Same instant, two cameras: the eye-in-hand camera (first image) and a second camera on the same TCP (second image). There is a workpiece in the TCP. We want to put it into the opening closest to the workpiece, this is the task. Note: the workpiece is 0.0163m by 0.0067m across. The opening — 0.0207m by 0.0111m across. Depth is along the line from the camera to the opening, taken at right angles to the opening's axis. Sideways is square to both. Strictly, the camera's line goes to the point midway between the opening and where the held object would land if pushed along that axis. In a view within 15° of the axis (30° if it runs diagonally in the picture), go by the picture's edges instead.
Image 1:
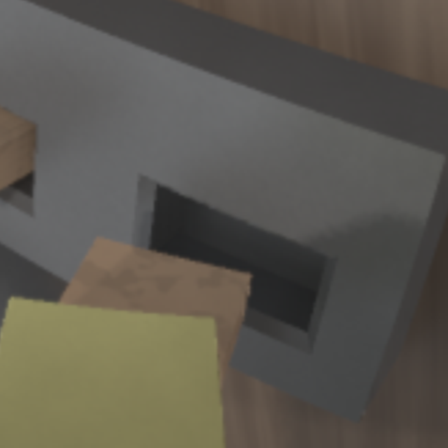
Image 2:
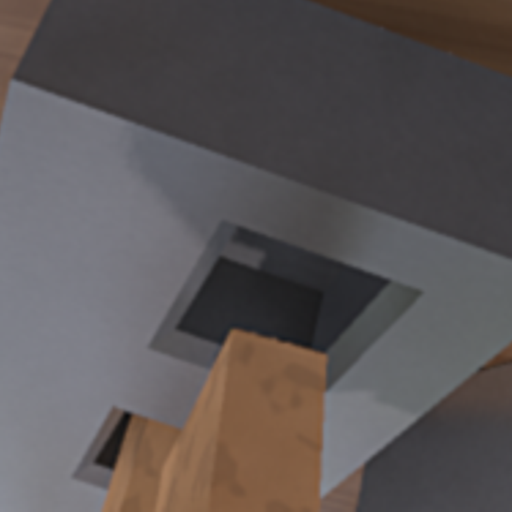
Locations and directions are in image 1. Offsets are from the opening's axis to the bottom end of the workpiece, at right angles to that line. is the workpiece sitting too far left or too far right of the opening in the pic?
too far left
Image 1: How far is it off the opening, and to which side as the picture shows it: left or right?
3.1 mm to the left
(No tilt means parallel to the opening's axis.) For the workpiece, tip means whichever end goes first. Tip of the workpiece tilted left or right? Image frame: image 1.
Left
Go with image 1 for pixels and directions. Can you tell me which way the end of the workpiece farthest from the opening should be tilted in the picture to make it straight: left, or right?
Left
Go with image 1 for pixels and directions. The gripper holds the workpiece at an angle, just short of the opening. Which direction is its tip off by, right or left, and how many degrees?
Left, 17 degrees
